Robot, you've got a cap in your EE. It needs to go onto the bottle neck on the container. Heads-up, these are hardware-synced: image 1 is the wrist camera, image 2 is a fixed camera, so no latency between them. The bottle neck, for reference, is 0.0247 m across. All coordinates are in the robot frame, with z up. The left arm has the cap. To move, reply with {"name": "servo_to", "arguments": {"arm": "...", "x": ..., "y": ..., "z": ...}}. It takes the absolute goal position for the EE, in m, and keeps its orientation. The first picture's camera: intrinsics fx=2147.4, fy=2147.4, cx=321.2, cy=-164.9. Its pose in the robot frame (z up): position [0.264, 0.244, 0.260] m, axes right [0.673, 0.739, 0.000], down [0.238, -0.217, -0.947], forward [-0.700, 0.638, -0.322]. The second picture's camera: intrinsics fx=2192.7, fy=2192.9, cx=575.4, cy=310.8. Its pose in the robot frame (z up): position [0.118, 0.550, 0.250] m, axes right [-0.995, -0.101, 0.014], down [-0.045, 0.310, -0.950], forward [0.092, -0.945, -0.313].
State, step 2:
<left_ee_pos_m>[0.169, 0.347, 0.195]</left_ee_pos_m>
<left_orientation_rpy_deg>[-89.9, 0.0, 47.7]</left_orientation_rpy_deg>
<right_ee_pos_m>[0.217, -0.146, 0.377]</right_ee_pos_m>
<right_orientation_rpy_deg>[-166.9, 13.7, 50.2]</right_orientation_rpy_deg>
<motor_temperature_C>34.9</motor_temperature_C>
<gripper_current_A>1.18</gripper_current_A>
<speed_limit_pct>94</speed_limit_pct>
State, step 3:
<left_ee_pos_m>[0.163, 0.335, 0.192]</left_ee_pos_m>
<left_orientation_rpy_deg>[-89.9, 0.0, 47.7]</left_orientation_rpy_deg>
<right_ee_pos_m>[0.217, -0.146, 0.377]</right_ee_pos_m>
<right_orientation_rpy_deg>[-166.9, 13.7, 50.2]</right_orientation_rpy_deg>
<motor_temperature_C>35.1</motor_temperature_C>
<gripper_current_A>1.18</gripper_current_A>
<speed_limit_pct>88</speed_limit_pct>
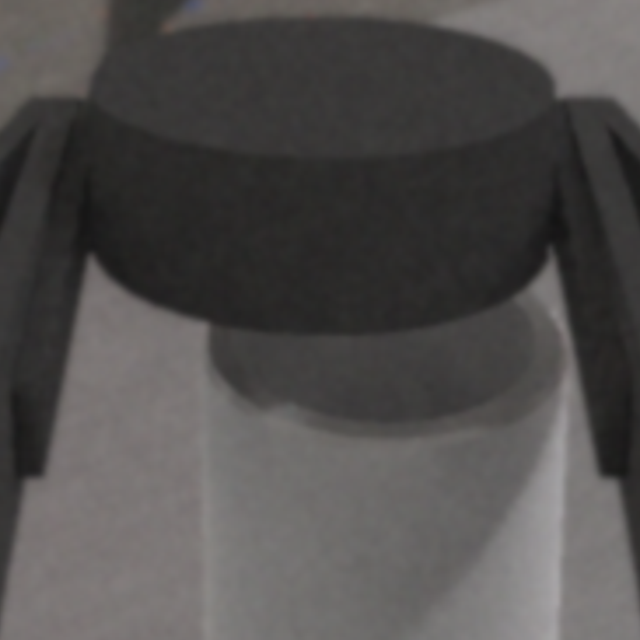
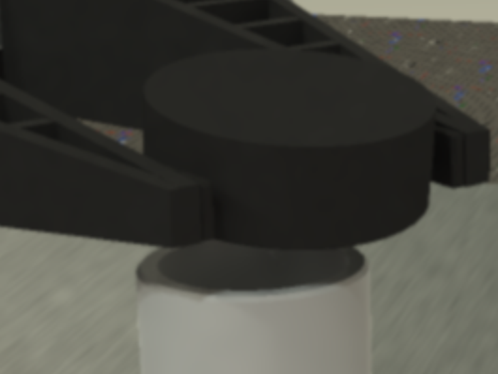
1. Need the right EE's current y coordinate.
-0.146 m
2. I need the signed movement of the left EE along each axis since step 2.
[-0.006, -0.012, -0.003]
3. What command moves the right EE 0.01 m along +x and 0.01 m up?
{"name": "servo_to", "arguments": {"arm": "right", "x": 0.227, "y": -0.146, "z": 0.387}}
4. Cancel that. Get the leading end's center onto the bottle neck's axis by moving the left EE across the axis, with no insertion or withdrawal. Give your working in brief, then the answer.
Now at [0.163, 0.335, 0.192]
Move by [0.003, 0.003, 0.000]
x: 0.163 + 0.003 = 0.166
y: 0.335 + 0.003 = 0.338
z: 0.192 + 0.000 = 0.192
Final answer: {"name": "servo_to", "arguments": {"arm": "left", "x": 0.166, "y": 0.338, "z": 0.192}}
